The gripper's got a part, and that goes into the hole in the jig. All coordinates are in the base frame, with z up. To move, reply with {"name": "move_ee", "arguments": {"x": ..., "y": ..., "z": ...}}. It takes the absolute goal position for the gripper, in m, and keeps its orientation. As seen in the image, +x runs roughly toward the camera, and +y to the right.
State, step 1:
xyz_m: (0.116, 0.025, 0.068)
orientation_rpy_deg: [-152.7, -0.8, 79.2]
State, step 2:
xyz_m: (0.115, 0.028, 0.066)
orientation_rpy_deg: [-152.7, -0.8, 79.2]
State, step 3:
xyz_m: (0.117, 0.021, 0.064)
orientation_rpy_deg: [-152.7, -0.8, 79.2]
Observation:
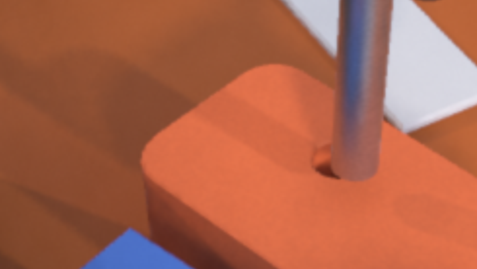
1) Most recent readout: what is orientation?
[-152.7, -0.8, 79.2]

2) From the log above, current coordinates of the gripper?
(0.117, 0.021, 0.064)

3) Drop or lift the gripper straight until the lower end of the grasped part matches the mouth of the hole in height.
{"name": "move_ee", "arguments": {"x": 0.117, "y": 0.021, "z": 0.060}}
